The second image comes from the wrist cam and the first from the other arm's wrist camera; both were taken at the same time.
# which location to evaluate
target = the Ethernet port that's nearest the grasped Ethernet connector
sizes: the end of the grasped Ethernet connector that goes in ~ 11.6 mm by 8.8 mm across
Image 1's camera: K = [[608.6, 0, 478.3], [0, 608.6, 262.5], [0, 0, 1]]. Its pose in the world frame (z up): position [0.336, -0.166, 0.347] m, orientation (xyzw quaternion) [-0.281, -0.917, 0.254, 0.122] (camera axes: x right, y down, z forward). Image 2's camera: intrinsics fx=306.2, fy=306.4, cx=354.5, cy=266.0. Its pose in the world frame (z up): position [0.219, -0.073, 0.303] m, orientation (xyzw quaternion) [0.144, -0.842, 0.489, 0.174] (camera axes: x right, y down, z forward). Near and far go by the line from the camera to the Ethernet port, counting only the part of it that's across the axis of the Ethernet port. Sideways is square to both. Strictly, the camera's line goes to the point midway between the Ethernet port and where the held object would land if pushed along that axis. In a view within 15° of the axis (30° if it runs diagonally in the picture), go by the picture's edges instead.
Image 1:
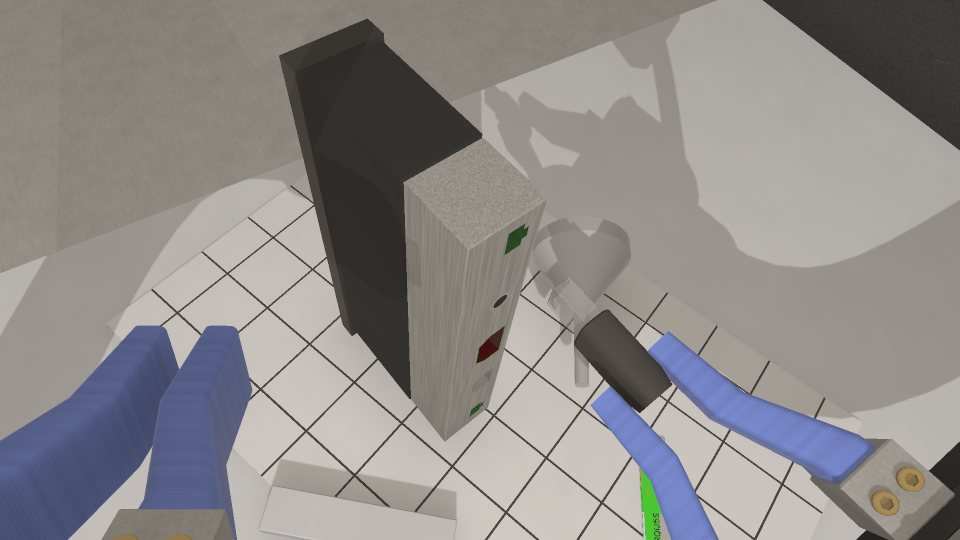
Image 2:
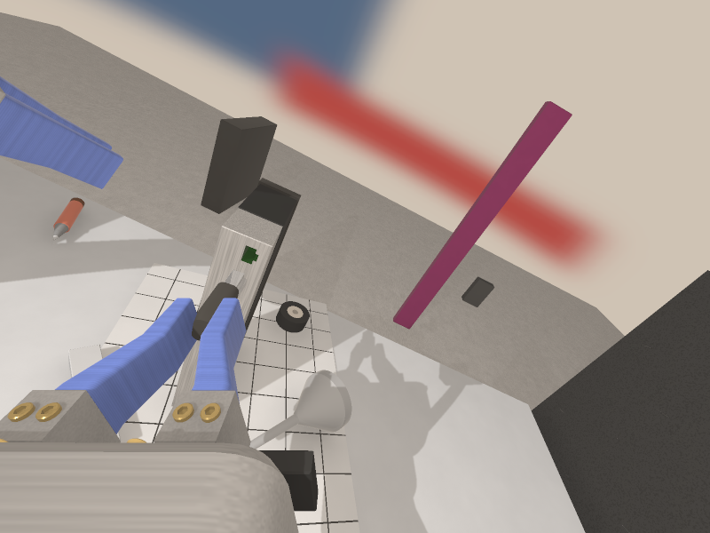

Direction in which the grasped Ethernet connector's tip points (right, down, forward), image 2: [0.04, -0.53, 0.84]
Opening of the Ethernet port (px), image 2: (248, 255)
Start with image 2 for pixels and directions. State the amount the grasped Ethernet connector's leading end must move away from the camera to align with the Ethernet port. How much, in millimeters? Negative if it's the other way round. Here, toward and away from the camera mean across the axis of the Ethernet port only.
-4.8
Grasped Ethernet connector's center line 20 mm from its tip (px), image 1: (601, 338)
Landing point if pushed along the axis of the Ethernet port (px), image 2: (247, 261)
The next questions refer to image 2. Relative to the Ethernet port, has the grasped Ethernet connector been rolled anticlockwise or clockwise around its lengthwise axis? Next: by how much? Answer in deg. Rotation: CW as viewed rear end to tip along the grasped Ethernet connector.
3° anticlockwise
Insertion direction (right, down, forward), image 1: [-0.64, -0.67, 0.37]
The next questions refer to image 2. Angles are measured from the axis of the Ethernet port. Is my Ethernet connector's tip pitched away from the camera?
No.
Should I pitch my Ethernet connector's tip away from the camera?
Yes.
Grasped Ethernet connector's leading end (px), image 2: (237, 278)
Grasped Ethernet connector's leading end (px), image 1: (557, 290)
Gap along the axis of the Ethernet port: 20.3 mm
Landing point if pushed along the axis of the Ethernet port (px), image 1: (514, 247)
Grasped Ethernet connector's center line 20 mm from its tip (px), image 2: (223, 300)
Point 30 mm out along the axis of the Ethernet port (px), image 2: (232, 281)
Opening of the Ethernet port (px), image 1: (514, 239)
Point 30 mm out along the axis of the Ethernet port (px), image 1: (581, 306)
